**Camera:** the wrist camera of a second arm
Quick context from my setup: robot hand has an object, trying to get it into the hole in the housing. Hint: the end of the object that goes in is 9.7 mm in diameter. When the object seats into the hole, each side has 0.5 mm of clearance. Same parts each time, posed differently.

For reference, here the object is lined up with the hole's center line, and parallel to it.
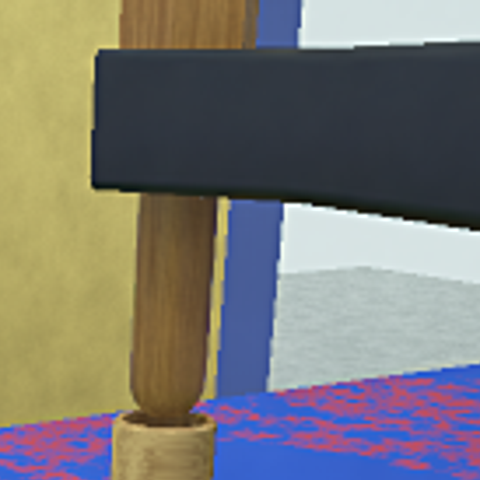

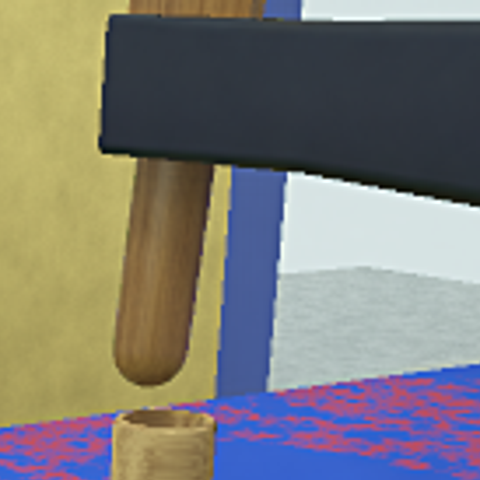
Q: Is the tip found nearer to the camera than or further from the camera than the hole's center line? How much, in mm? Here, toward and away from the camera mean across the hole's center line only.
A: further, 1.9 mm
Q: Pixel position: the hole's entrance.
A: [165, 418]
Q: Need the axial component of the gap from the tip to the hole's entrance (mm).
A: 3.7 mm

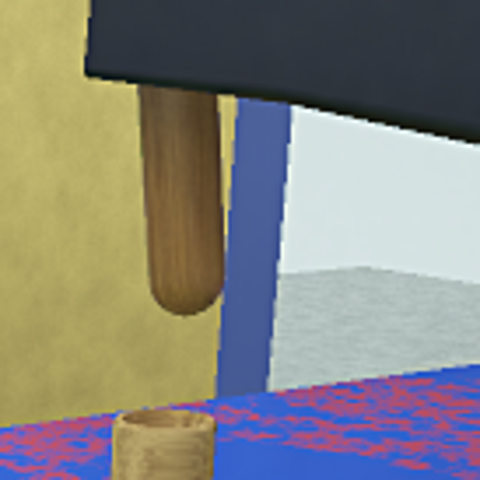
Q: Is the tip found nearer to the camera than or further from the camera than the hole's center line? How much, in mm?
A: further, 4.0 mm
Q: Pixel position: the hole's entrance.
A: [165, 418]
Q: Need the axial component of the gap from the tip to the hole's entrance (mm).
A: 12.2 mm

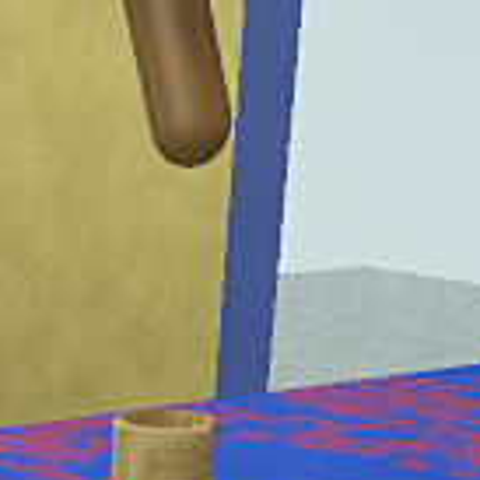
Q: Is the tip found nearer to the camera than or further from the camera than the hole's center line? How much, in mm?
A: nearer, 0.2 mm
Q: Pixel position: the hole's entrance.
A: [165, 418]
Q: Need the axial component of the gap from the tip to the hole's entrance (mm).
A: 30.0 mm

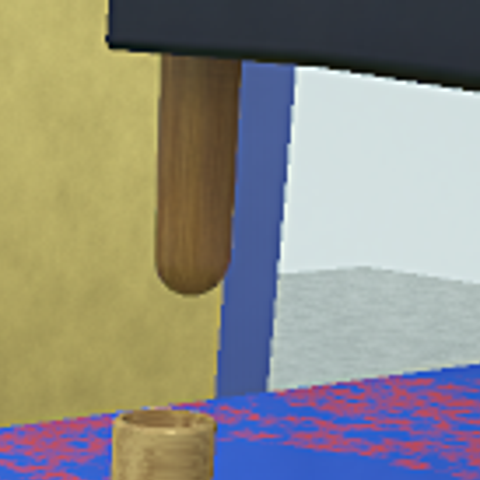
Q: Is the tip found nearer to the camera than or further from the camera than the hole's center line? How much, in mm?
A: further, 4.8 mm
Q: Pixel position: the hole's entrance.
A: [165, 418]
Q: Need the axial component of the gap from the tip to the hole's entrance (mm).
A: 14.6 mm

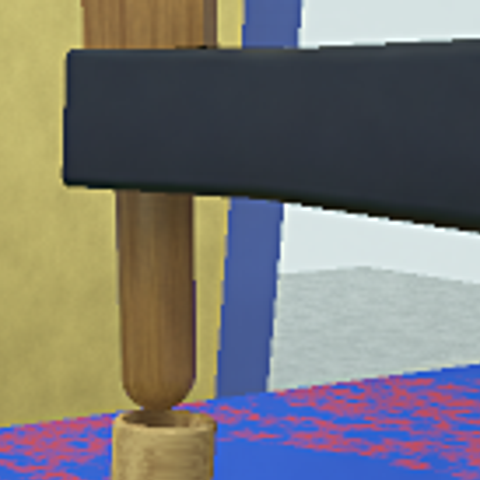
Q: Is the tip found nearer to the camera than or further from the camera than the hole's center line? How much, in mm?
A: further, 2.3 mm
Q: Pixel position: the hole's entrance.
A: [165, 418]
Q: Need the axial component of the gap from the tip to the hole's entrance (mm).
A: 0.6 mm
